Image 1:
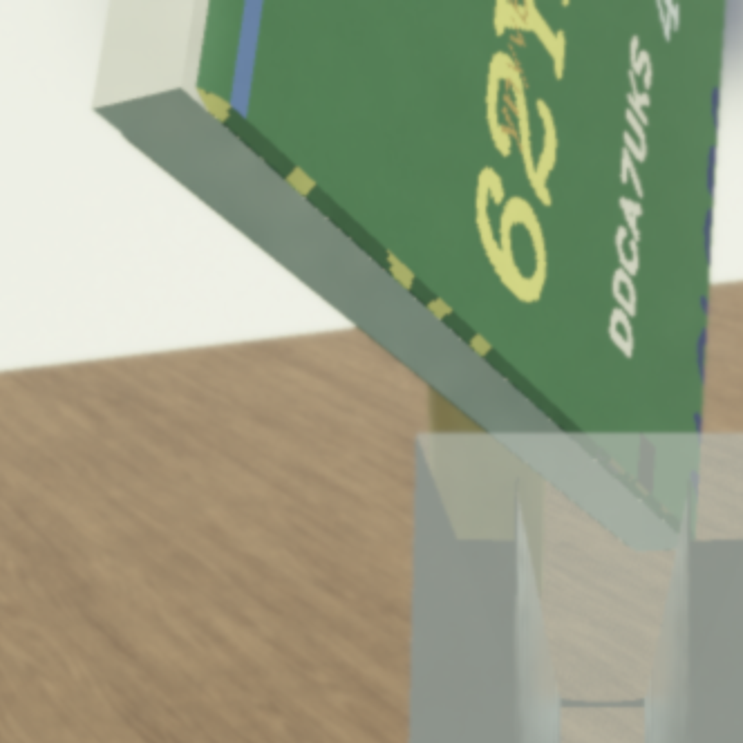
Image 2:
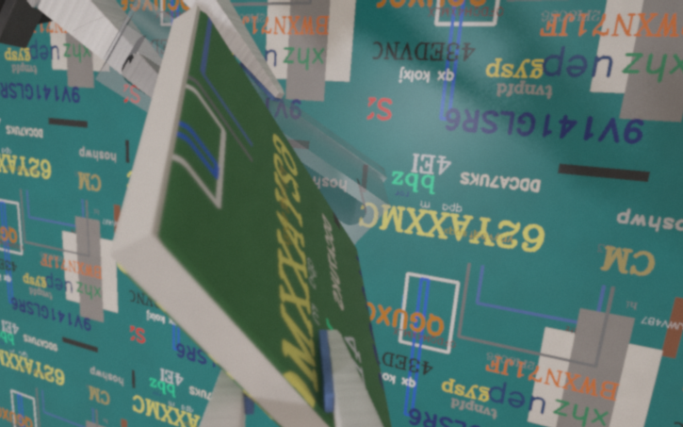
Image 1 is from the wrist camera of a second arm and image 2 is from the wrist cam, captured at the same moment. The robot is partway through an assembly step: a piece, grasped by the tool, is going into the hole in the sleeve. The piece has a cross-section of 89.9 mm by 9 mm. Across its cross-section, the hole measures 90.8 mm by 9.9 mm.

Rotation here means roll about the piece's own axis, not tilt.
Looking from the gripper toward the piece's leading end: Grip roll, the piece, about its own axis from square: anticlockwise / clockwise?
Anticlockwise
